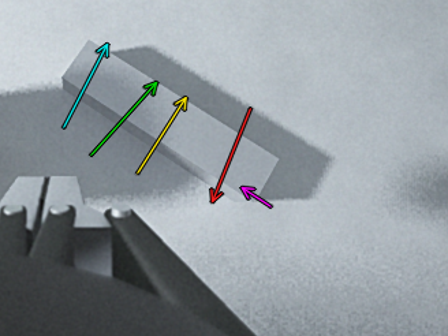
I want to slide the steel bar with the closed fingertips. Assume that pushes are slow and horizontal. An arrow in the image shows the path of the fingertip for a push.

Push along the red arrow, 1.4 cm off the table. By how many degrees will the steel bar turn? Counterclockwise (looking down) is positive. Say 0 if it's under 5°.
-39
